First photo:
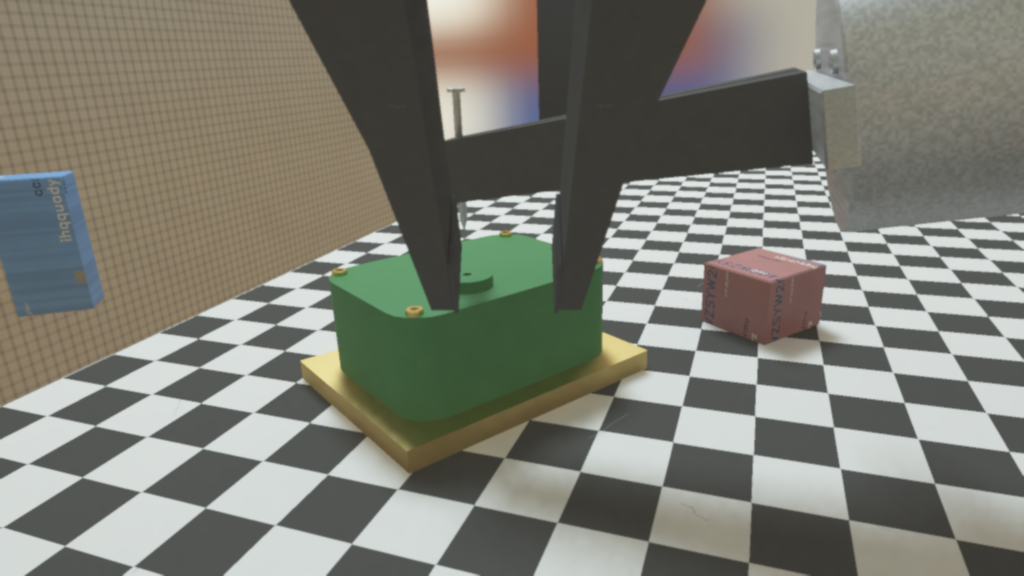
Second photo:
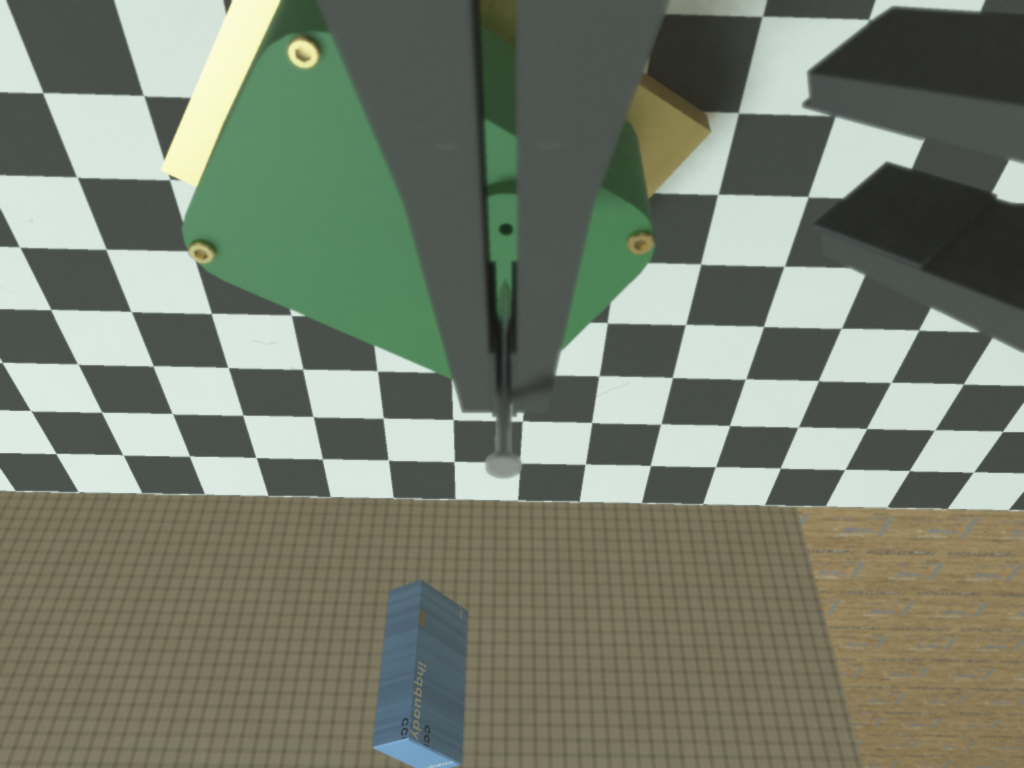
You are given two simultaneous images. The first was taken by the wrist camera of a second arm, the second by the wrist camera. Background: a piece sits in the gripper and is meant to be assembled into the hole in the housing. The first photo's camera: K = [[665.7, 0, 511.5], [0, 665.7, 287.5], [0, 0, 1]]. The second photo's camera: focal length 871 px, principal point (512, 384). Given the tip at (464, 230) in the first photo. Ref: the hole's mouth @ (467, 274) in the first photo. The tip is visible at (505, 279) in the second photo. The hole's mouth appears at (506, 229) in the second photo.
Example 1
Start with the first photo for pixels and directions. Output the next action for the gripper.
It's lined up and straight, so push it straight in.

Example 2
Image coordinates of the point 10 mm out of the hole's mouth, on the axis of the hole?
(465, 242)

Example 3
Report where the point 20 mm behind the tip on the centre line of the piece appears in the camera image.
(460, 162)

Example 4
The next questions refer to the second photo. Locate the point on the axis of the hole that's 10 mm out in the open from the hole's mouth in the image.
(505, 265)

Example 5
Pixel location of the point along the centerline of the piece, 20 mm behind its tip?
(504, 363)

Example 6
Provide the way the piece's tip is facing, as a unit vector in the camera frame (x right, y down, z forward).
[0.00, -0.74, 0.67]

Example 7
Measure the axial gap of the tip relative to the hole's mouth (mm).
13.7

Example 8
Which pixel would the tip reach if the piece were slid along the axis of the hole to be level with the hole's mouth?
(505, 229)

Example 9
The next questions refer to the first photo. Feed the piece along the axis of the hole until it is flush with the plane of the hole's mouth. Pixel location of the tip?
(466, 274)
